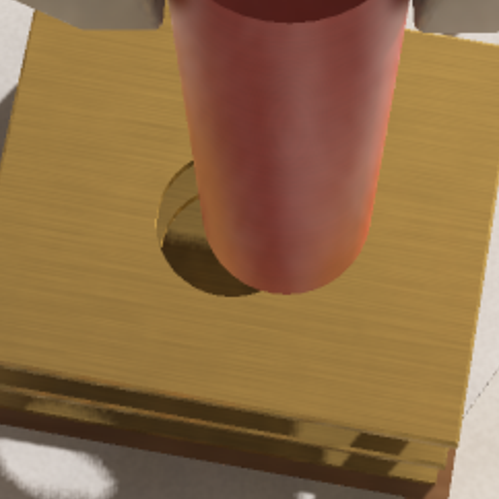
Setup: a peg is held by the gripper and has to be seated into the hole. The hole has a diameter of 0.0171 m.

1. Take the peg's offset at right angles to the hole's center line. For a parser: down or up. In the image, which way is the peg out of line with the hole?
down
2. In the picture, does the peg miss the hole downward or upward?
It misses downward in the picture.
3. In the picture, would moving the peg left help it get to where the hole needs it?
Yes
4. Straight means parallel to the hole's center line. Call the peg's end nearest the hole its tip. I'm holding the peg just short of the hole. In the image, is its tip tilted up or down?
Up
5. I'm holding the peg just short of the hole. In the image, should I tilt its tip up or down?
Down
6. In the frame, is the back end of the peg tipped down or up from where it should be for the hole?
down
